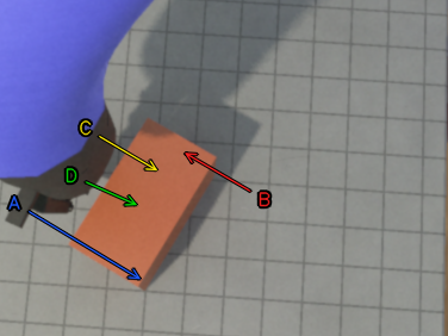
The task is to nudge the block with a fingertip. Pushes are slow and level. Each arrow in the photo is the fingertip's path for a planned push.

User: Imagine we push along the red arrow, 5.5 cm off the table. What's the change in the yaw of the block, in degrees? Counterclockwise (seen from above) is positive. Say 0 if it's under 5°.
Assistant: 20
